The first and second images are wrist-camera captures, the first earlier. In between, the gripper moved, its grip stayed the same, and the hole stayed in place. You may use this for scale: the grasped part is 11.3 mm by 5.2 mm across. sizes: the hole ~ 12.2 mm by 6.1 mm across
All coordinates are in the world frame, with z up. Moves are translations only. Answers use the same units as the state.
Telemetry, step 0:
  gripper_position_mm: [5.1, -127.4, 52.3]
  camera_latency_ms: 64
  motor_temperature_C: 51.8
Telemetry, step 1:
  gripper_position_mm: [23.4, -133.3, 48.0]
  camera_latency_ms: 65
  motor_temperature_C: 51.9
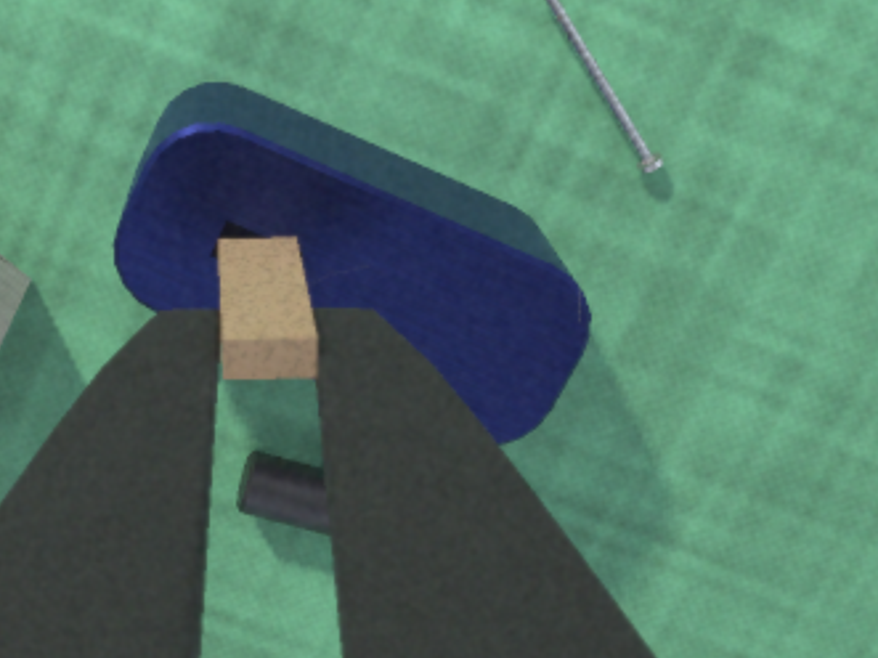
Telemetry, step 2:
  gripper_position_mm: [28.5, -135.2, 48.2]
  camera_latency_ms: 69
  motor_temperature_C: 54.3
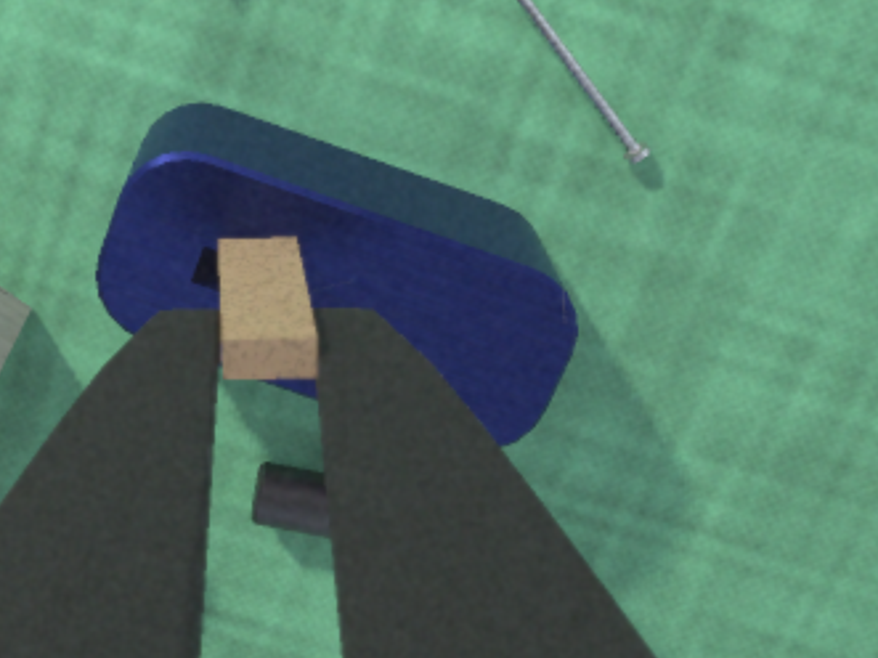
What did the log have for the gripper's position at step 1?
[23.4, -133.3, 48.0]
